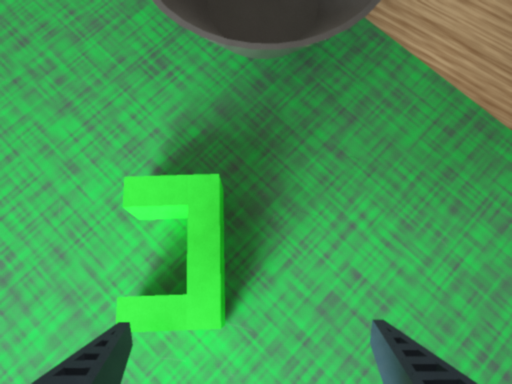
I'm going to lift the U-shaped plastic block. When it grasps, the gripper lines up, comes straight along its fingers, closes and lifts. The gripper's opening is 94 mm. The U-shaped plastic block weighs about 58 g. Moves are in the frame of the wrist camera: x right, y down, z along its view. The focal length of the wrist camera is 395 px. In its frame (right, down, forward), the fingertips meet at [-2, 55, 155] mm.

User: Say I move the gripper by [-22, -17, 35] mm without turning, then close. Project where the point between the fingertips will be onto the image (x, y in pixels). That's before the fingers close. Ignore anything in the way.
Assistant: [205, 270]

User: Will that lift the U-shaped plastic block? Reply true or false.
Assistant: true
